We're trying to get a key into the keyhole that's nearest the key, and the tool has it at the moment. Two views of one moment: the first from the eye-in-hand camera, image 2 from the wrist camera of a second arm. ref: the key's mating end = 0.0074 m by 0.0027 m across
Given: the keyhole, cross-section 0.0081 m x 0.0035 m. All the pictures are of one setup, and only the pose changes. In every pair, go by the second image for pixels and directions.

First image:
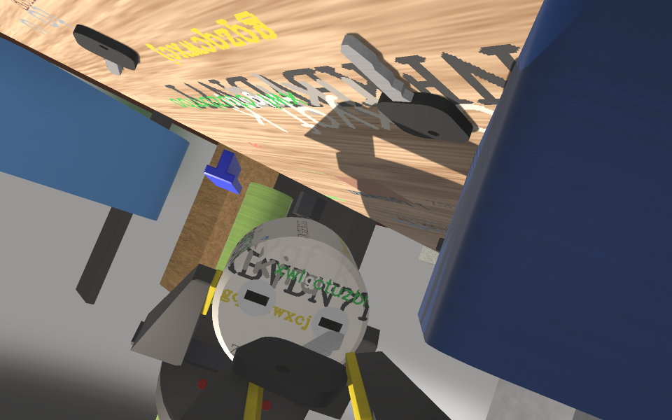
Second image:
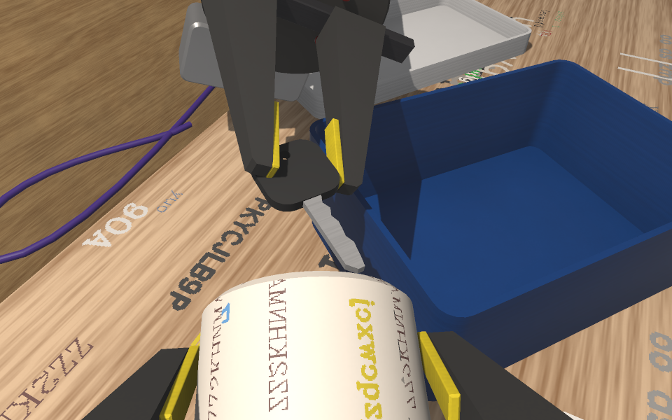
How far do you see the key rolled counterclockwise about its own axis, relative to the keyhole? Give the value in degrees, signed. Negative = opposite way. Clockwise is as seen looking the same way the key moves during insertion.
6.3

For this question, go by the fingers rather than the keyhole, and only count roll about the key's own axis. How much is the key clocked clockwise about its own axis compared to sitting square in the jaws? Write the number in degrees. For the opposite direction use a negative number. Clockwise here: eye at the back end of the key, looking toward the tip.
22.1

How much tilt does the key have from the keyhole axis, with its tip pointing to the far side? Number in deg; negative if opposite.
-2.0

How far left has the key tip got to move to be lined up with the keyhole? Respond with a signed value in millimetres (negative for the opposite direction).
2

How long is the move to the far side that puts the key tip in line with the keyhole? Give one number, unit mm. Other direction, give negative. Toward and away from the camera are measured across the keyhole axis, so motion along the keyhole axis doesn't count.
-2

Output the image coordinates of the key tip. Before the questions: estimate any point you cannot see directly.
(361, 269)

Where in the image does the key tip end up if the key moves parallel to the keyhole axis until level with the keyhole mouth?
(365, 310)

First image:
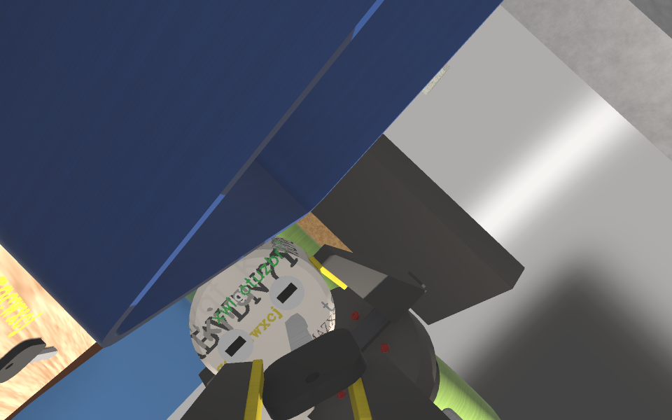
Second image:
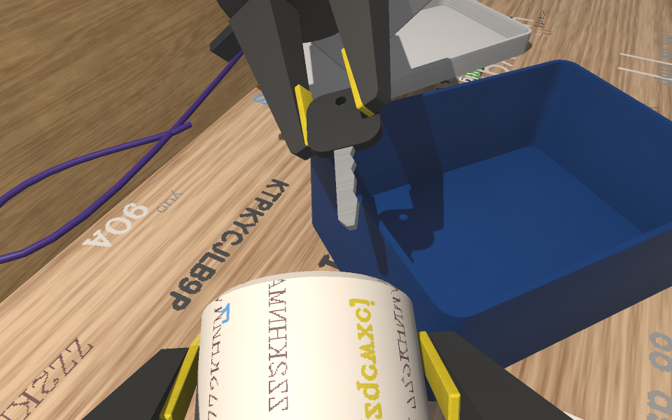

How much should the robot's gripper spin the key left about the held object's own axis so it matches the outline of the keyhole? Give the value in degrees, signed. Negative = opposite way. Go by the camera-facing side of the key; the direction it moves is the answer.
-19.2

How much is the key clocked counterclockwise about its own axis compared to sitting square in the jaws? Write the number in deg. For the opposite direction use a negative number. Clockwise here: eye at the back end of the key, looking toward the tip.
23.5

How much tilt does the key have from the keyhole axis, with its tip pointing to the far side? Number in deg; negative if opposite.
-0.7

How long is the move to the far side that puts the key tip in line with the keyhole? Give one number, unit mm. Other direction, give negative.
2

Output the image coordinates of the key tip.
(351, 227)

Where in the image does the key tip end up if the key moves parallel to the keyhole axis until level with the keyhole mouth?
(359, 305)
